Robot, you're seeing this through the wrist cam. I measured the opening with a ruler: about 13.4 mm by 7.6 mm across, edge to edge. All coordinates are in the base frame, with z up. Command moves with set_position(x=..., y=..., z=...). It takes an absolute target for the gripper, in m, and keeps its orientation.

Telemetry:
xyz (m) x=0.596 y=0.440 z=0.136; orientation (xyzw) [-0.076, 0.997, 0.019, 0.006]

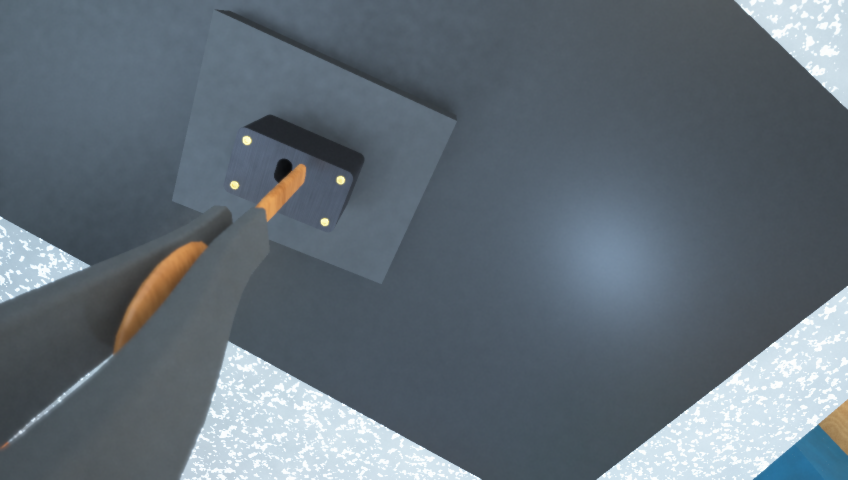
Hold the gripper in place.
set_position(x=0.596, y=0.440, z=0.136)
